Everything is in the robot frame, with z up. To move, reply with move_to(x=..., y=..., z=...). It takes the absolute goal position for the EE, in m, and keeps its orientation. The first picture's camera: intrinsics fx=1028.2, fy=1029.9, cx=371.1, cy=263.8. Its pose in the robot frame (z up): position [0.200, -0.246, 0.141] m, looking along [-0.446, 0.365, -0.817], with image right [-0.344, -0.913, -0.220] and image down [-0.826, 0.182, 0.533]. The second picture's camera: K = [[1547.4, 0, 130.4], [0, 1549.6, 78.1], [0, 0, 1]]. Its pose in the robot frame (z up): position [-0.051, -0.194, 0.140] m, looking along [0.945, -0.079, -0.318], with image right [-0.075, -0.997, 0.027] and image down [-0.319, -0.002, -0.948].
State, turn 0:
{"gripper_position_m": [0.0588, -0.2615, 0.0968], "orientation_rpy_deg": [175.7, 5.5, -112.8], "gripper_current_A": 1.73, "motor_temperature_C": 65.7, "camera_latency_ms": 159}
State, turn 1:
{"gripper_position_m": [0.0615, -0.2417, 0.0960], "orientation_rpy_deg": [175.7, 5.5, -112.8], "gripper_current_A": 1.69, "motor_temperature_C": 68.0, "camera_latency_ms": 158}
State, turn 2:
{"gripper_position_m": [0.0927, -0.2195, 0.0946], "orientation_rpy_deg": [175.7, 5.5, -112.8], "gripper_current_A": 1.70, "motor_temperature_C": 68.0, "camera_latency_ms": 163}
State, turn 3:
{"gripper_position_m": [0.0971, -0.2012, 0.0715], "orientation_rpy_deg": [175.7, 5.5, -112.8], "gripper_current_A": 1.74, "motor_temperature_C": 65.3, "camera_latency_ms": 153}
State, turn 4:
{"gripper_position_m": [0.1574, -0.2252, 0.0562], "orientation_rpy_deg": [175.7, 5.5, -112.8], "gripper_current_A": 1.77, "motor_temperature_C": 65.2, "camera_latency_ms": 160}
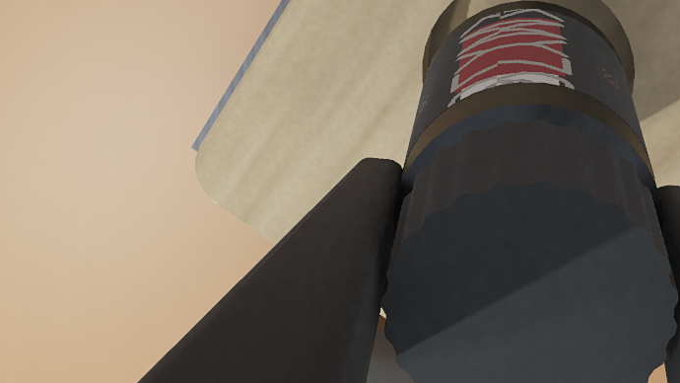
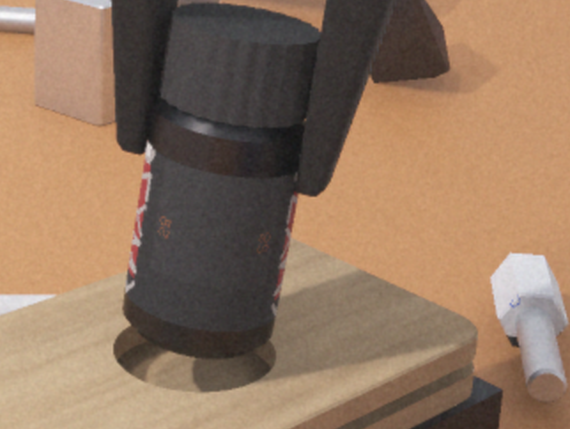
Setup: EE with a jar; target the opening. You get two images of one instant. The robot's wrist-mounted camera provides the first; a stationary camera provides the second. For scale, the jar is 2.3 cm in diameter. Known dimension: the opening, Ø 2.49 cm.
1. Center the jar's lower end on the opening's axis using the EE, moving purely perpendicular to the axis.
move_to(x=0.1581, y=-0.2253, z=0.0562)

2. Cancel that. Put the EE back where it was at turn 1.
move_to(x=0.0615, y=-0.2417, z=0.0960)

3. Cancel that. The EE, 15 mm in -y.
move_to(x=0.1574, y=-0.2402, z=0.0562)
